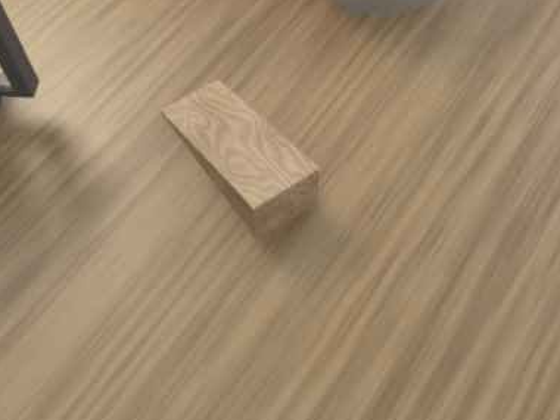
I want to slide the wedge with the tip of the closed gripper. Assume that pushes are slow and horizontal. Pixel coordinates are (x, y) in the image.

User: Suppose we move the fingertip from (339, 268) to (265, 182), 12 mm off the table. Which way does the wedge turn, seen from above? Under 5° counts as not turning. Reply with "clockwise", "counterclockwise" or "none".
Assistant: none
